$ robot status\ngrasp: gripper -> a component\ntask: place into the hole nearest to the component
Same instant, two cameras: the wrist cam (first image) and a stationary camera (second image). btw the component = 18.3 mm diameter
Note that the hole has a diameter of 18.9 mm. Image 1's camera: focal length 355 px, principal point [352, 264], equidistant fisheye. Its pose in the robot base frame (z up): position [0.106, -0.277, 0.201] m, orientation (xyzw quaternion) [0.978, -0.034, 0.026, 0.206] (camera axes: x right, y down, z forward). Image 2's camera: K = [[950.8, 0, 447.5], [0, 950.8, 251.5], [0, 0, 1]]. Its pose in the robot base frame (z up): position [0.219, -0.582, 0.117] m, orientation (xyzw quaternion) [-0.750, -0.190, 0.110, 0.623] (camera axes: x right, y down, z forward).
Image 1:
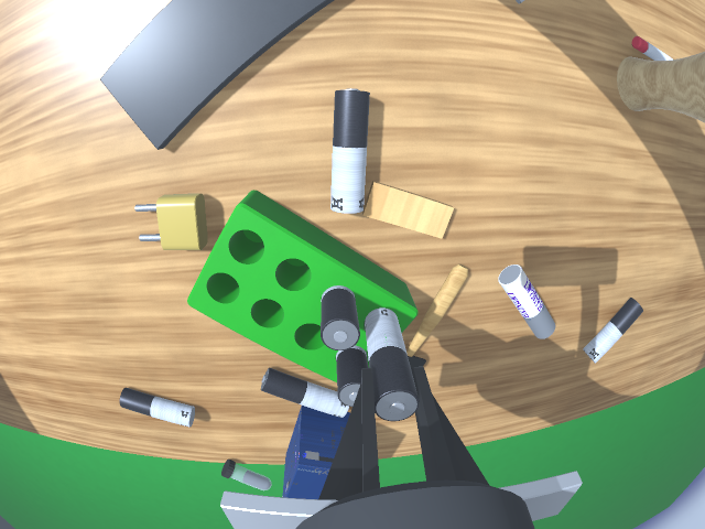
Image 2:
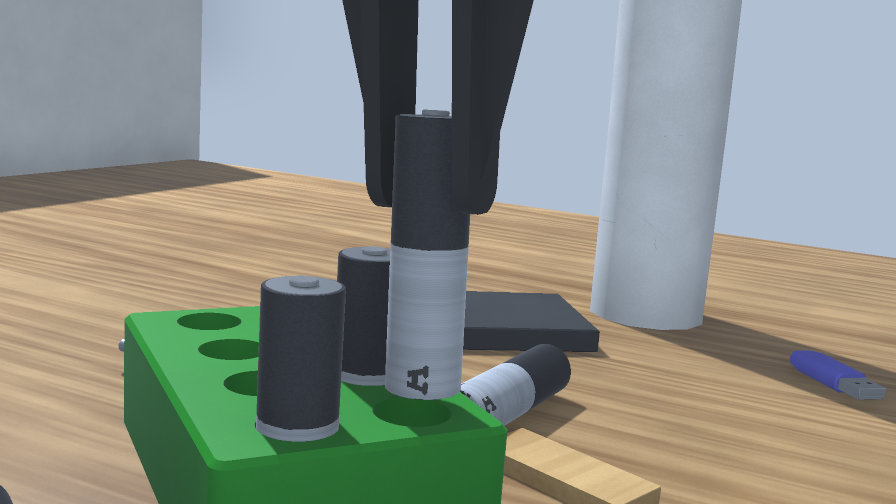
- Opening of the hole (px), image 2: [412, 411]
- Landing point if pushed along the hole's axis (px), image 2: [421, 406]

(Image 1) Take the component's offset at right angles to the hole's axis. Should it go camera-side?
No.

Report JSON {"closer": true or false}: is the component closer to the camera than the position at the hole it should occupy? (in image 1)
{"closer": true}
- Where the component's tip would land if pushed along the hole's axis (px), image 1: [380, 317]
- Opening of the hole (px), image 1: [379, 324]
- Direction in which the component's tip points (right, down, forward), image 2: [-0.05, 0.99, 0.16]
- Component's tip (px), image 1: [381, 322]
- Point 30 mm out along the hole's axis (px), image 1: [387, 357]

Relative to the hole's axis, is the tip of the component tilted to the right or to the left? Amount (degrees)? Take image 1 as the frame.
Right, 2°

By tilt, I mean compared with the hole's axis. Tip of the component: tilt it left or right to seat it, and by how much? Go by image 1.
Left by 2°

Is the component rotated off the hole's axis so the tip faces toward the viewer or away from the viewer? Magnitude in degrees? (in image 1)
Away, 2°

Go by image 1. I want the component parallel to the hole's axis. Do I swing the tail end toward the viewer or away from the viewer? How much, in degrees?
Away, 2°
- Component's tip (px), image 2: [422, 388]

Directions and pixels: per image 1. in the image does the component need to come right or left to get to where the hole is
left
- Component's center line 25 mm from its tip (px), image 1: [386, 348]
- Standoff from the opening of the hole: 4.5 mm
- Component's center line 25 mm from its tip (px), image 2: [427, 286]
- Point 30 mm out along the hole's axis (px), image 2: [420, 289]
